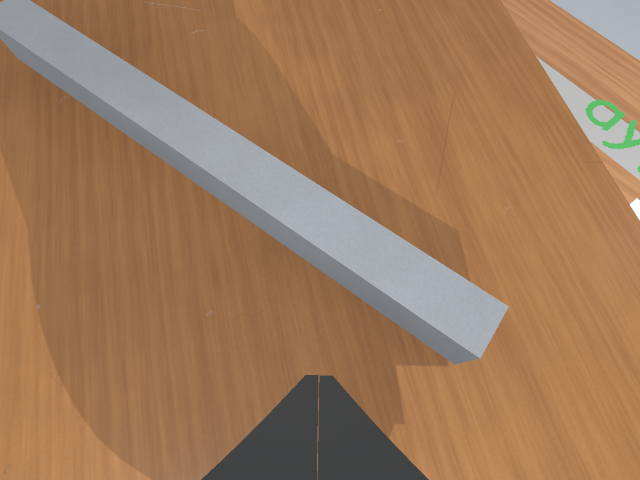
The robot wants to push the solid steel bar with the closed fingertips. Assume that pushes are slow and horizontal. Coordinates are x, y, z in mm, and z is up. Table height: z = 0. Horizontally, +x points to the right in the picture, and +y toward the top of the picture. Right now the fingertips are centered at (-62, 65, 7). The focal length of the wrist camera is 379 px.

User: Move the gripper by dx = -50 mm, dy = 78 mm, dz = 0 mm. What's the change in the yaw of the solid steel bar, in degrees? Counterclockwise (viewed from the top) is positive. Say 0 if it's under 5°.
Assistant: 0

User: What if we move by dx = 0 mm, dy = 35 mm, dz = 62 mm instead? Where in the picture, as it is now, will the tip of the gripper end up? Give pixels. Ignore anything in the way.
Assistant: (319, 147)

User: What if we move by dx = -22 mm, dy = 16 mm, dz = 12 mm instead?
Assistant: (232, 325)

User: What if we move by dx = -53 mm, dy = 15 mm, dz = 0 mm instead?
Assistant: (135, 333)

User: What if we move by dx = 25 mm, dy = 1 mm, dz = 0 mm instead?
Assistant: (409, 385)
